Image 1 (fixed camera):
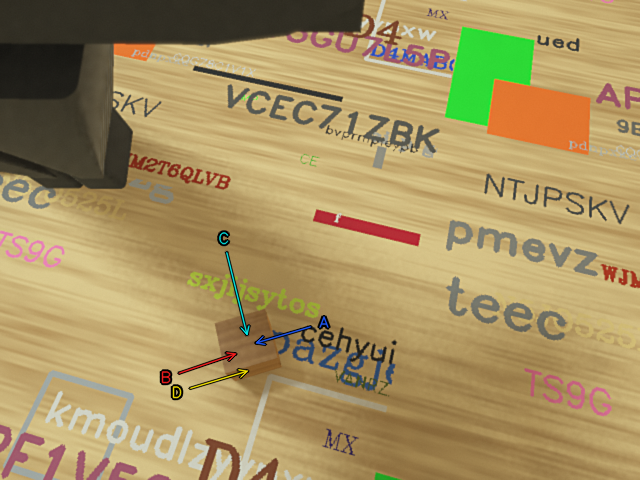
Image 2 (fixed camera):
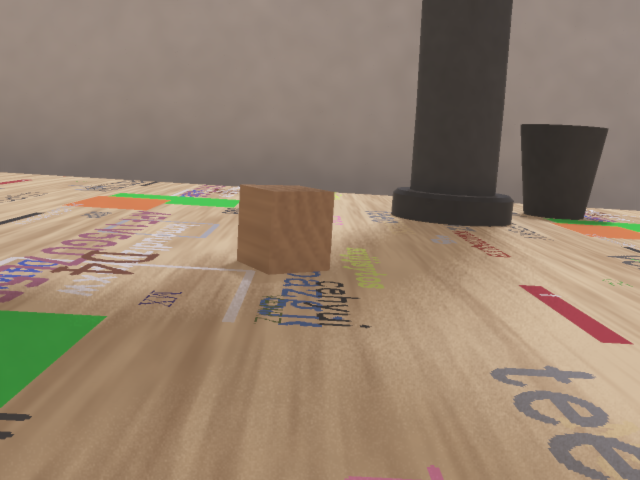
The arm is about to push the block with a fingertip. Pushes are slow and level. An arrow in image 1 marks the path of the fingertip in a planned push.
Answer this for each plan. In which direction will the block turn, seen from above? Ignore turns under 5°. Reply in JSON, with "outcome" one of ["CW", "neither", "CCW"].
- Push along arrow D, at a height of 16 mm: {"outcome": "CCW"}
